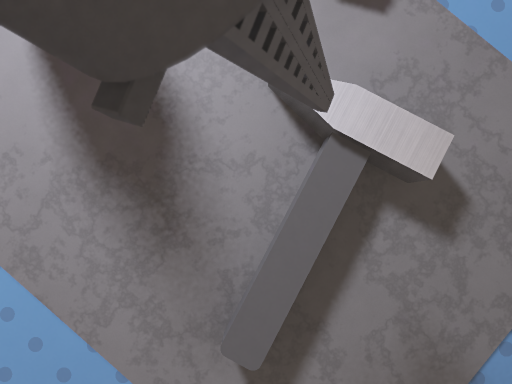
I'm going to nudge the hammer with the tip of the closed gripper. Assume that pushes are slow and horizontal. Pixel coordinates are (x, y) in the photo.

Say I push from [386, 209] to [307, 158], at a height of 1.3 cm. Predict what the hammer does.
It slides, and turns clockwise by about 45° (seen from above).
